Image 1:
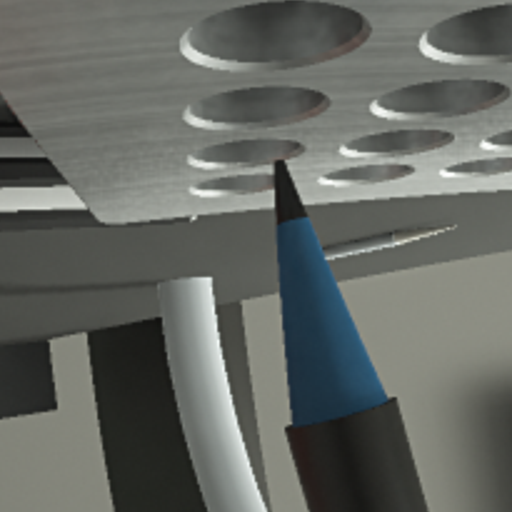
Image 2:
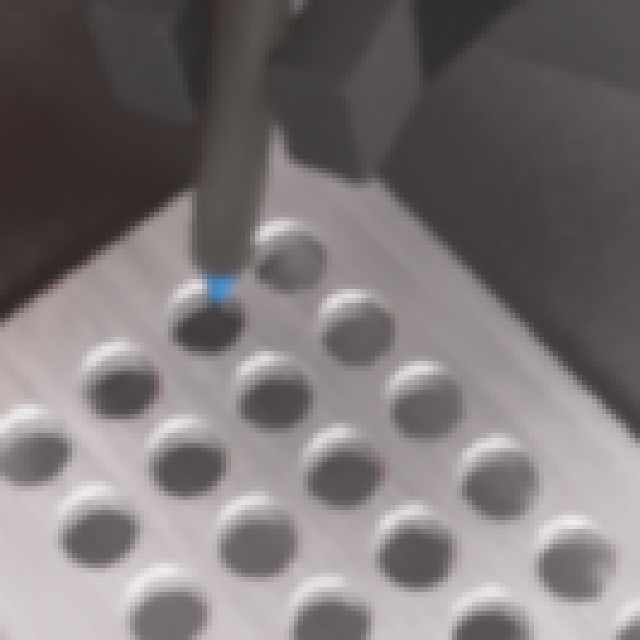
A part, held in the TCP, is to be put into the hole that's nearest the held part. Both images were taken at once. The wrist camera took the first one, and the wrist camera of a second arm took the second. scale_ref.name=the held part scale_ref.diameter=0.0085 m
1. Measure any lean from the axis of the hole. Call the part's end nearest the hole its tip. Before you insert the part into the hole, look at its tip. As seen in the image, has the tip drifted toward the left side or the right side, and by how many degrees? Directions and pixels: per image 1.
The left side, 7 degrees

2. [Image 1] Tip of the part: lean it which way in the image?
Right

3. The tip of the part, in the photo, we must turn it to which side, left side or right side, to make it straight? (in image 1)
right

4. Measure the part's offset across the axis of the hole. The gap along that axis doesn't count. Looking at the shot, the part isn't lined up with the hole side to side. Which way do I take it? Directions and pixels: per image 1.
Left

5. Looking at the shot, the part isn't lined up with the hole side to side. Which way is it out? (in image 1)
Right

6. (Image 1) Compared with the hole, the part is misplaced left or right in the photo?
Right
